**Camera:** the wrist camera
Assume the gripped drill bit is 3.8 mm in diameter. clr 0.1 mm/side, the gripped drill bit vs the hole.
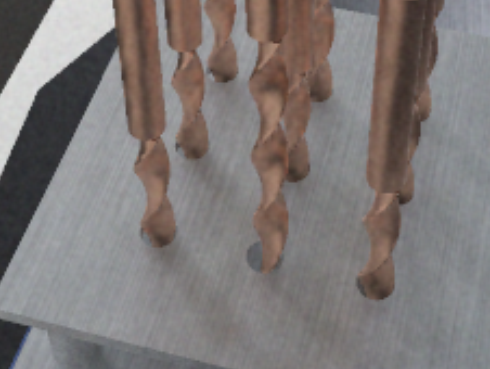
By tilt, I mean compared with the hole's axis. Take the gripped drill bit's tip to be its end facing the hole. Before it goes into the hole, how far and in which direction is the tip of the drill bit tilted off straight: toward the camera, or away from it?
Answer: 5° toward the camera
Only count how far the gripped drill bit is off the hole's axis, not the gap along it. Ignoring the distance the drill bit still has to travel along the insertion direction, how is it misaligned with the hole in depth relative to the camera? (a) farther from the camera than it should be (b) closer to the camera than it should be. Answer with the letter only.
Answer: b
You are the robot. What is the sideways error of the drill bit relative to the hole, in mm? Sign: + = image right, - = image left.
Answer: +0.6 mm
